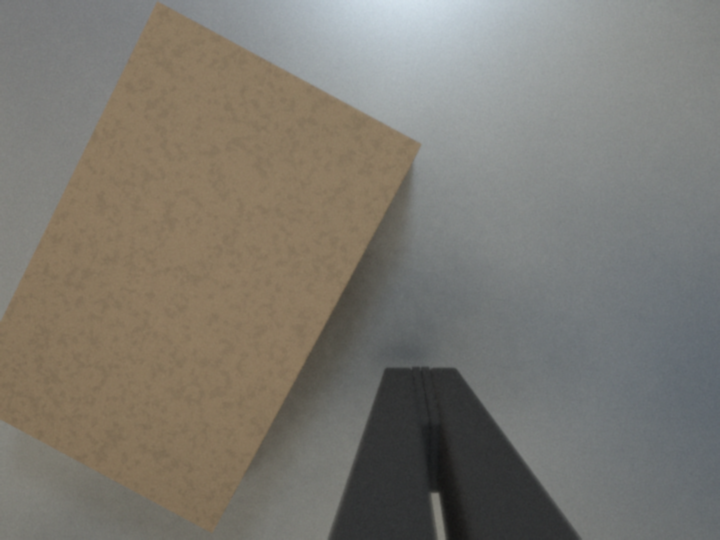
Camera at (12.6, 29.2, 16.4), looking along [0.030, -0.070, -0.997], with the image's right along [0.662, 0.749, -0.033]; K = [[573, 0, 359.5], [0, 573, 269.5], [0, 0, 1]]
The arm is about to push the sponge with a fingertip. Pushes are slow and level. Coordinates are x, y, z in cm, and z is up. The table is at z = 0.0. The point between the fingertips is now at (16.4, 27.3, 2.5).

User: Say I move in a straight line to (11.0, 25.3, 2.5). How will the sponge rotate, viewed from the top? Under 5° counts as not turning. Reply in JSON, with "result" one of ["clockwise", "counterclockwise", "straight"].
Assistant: {"result": "straight"}
